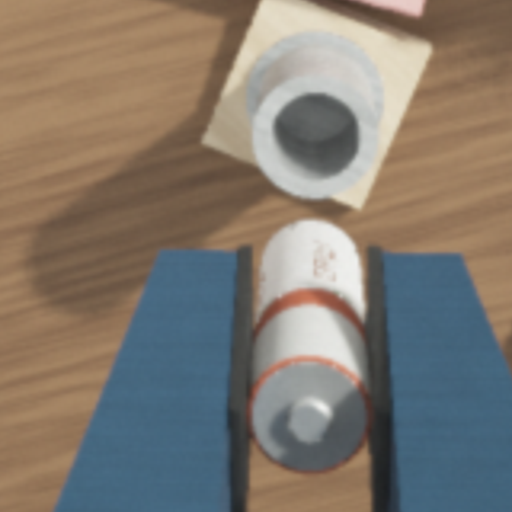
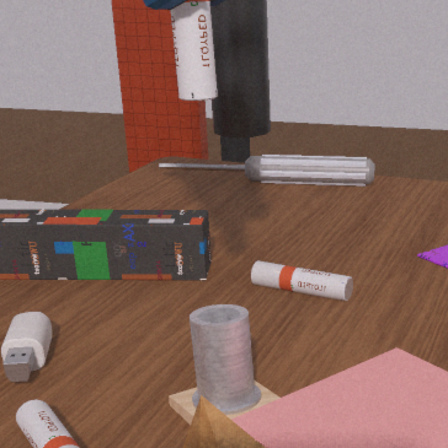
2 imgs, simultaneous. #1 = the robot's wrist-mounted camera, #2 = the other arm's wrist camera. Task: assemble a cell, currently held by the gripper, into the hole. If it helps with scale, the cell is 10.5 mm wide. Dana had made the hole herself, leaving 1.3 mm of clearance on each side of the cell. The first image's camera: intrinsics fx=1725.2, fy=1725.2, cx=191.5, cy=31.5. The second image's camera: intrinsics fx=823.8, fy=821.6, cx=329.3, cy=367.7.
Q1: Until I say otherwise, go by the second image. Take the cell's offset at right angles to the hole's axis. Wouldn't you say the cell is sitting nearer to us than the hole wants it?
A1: No
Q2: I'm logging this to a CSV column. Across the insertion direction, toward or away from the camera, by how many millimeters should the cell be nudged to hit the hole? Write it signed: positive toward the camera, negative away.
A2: 1
